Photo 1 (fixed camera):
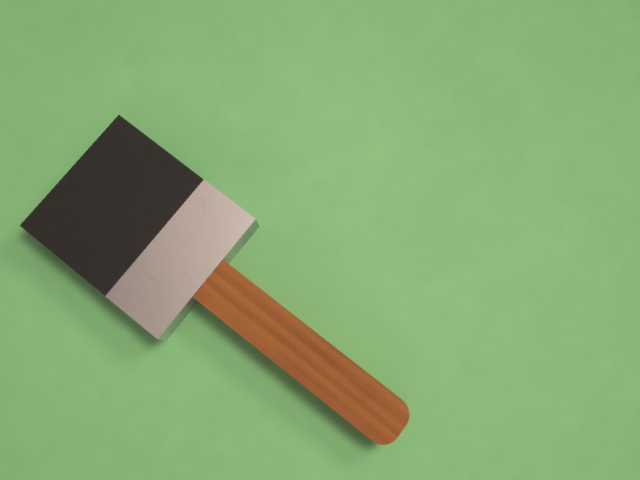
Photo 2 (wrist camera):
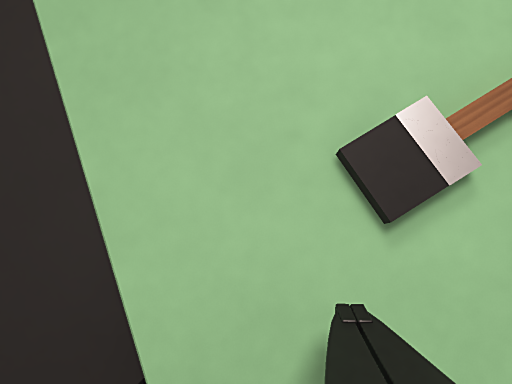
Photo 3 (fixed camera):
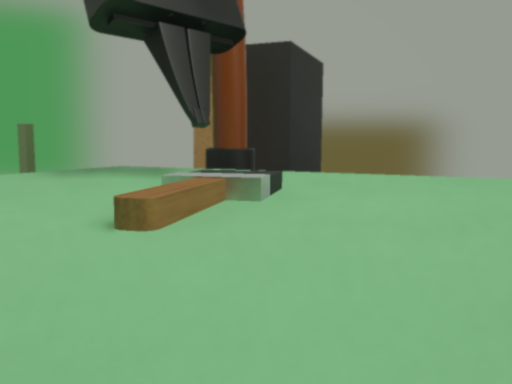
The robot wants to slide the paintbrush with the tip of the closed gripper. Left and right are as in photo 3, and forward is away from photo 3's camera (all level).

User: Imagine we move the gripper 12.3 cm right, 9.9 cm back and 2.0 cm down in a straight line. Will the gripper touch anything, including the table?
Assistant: No
